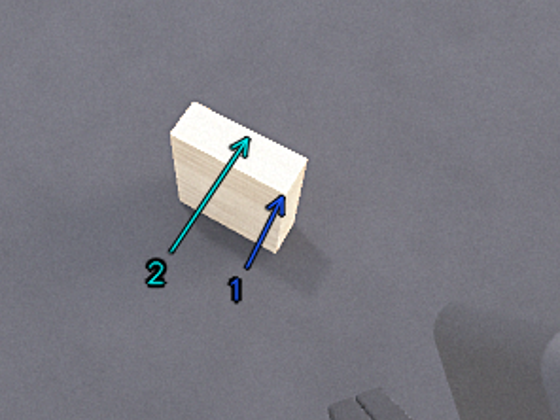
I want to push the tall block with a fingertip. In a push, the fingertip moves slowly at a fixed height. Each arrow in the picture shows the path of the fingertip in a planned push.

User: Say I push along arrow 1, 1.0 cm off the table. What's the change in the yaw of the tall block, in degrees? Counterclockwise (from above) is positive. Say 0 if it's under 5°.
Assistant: 48
